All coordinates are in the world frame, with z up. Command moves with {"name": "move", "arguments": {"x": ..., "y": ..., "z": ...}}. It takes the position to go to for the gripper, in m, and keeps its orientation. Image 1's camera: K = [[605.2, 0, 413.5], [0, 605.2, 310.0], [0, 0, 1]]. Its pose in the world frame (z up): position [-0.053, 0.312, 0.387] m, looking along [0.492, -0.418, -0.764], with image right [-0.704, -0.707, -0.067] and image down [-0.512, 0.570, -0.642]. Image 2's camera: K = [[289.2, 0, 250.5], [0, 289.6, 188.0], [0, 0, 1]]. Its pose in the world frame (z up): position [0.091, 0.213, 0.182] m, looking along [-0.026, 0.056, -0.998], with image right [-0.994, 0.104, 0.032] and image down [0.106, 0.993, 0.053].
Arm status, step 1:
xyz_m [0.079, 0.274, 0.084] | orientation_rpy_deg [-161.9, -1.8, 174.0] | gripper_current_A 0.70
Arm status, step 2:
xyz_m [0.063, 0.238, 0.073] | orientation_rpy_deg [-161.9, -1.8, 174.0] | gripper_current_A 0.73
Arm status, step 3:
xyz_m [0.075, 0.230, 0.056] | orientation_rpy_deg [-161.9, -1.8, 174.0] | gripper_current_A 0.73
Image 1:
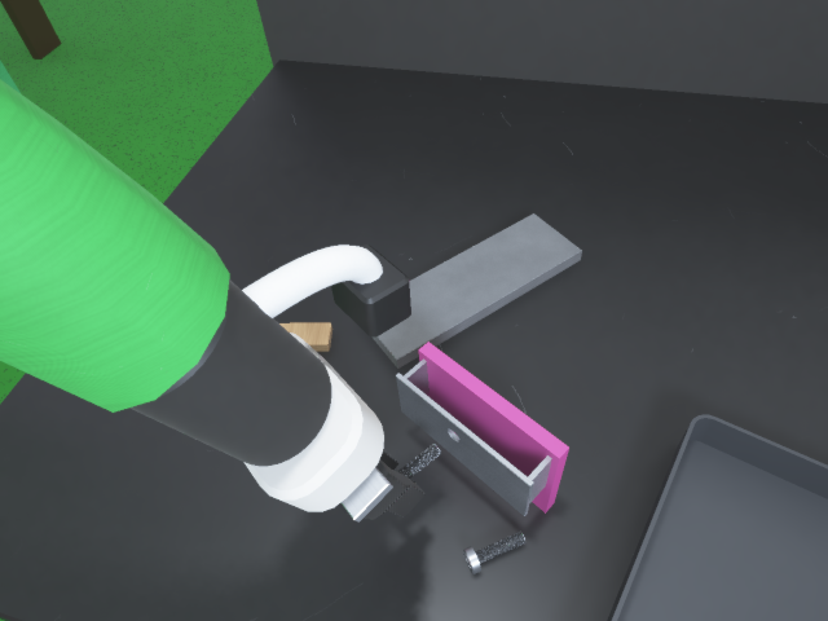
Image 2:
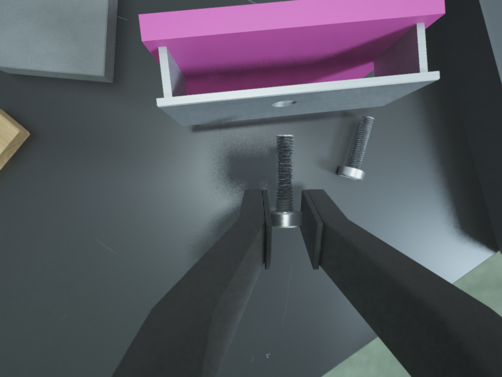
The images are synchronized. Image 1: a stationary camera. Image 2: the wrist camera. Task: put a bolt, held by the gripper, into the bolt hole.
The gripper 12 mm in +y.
{"name": "move", "arguments": {"x": 0.075, "y": 0.242, "z": 0.056}}
